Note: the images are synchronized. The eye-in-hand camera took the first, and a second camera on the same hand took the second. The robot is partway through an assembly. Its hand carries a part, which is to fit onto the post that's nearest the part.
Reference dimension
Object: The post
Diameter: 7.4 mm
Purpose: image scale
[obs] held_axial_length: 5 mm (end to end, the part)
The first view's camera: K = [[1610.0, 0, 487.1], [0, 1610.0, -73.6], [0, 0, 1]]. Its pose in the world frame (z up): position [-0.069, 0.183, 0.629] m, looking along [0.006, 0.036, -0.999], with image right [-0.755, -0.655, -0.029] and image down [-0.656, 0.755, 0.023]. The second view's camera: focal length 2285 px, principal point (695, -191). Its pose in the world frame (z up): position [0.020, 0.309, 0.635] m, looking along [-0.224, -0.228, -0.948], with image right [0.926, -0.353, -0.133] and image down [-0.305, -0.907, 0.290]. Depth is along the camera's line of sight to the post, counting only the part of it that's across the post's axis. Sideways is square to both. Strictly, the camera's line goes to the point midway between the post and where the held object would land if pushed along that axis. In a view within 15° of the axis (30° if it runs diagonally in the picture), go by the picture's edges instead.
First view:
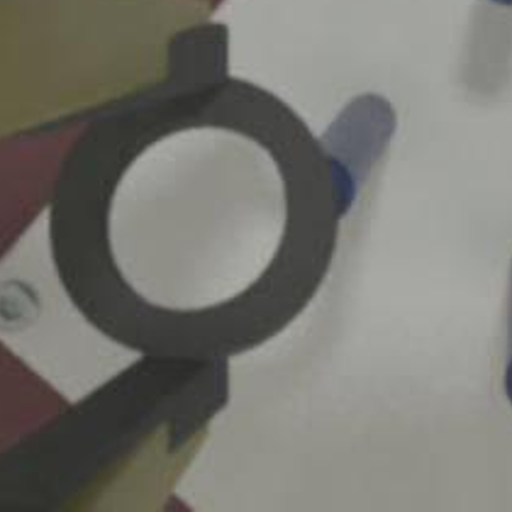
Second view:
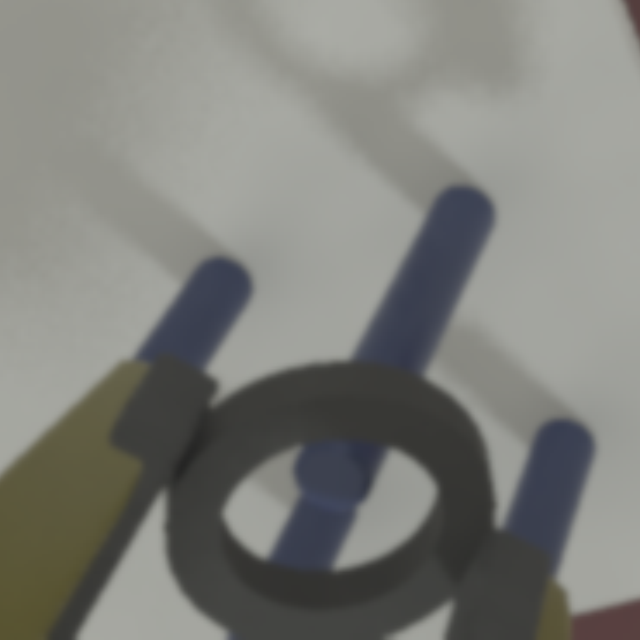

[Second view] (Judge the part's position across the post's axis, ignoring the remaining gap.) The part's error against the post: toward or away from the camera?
Toward
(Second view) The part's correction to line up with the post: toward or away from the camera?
Away
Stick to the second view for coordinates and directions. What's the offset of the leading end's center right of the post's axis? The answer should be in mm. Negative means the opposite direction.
0.2
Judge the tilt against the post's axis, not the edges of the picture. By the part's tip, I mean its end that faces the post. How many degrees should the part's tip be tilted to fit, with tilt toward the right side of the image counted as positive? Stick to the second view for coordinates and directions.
21°
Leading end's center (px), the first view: (201, 219)
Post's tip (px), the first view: (318, 191)
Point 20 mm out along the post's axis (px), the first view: (288, 233)
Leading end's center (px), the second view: (330, 487)
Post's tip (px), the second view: (330, 480)
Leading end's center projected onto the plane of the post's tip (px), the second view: (373, 400)
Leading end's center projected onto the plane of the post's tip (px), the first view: (227, 193)
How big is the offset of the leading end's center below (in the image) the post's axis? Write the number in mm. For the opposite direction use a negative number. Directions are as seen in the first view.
0.2
